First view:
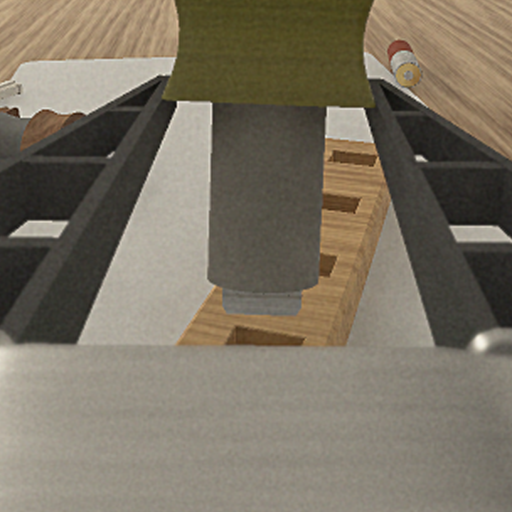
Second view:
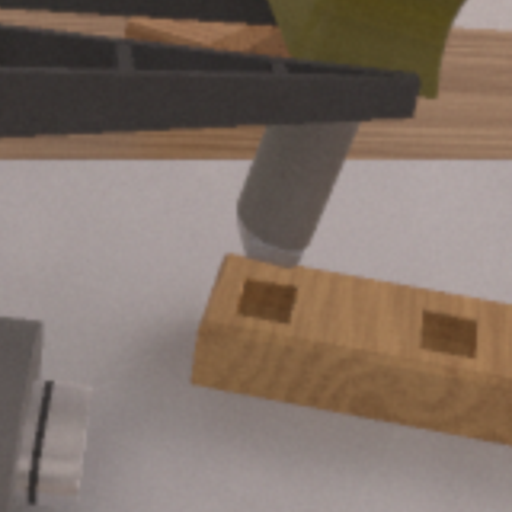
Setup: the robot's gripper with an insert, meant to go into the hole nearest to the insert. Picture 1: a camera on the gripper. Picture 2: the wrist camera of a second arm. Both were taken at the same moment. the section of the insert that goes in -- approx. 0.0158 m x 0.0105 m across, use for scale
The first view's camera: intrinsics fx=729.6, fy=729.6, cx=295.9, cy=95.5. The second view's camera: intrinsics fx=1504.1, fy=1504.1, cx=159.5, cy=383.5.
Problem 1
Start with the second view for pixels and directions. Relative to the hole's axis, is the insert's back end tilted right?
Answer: Yes
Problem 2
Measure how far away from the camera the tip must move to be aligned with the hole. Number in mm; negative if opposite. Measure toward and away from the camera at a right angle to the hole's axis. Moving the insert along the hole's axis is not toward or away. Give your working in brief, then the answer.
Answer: The second view: tip at (263, 246), hole at (266, 299)
The first view: tip at (262, 306), hole at (262, 346)
Let g be the gap along the axis, d the offset away from the second view's camera, and s the offset to the right in the second view
s ≈ -2.2 mm
In the second view it looks 10.1 mm out along the axis: 0.89 g + 0.46 d = 10.1
In the first view it looks -0.2 mm across the axis (right is positive): -0.97 d + 0.24 s = -0.2
Solving: g = 11.5 mm, d = -0.3 mm
So: 0.3
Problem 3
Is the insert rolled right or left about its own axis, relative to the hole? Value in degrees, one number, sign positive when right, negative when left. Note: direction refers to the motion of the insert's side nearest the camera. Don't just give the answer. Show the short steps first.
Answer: Across its tip, its midline runs from (241, 241) to (285, 252)
Matched to the hole, that would run from (241, 238) to (285, 255)
So it's rolled about 15° right
So: 15
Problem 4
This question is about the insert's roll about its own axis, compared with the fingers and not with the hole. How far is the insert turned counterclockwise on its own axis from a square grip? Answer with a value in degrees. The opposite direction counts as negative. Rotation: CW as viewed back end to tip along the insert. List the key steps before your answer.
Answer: Across its tip, its midline runs from (241, 241) to (285, 252)
Square in the fingers, that would run from (241, 241) to (285, 252)
So it's rolled about 0°
So: 0
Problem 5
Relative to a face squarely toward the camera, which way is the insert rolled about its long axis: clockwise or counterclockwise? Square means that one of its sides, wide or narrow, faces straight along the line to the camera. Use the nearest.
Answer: Counterclockwise
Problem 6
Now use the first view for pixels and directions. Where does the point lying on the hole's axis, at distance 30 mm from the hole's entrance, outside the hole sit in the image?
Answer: (262, 220)
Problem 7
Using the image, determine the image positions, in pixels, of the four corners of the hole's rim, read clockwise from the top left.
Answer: (235, 325), (304, 337), (292, 369), (218, 355)
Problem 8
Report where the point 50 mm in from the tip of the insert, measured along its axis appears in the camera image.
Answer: (271, 65)
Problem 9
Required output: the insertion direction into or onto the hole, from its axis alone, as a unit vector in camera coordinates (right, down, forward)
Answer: [-0.02, 0.95, 0.31]
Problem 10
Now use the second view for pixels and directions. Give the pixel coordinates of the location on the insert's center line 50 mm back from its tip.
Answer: (360, 6)
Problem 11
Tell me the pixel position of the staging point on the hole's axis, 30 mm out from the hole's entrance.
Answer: (289, 159)
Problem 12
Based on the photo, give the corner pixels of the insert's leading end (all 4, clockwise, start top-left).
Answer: (237, 224), (280, 235), (290, 269), (245, 258)
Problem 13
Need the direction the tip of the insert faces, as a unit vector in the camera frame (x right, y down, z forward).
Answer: [-0.31, 0.80, 0.51]
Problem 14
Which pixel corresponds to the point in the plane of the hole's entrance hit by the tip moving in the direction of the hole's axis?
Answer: (255, 299)
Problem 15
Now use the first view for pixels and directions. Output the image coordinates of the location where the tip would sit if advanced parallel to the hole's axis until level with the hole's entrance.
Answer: (261, 353)
